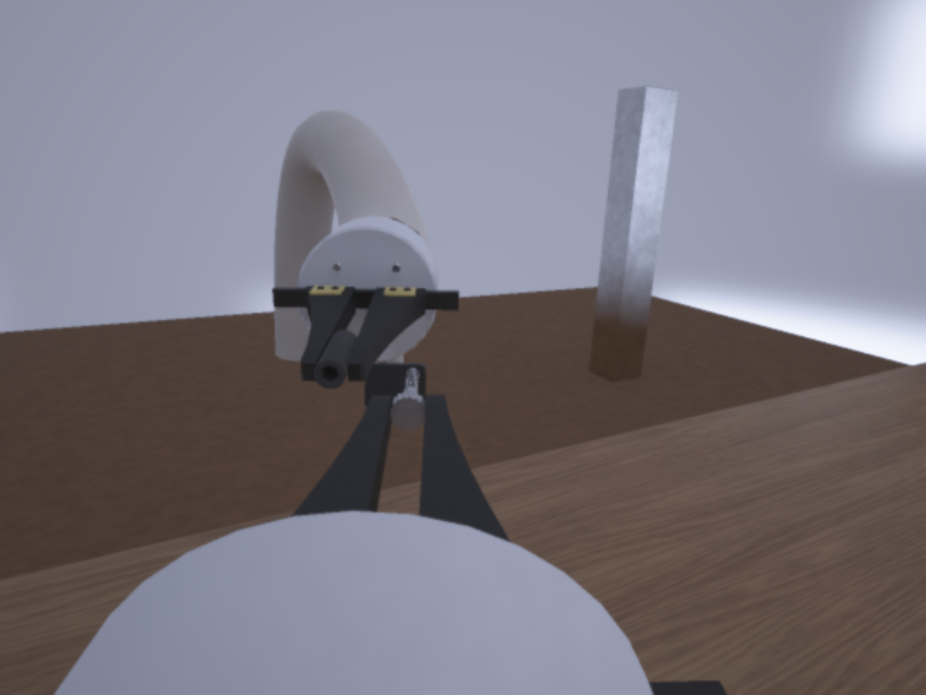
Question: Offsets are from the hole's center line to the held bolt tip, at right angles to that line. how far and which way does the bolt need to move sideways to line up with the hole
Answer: 30.5 mm left
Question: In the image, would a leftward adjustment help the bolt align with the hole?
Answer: Yes
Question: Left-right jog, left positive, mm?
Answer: 30.5 mm
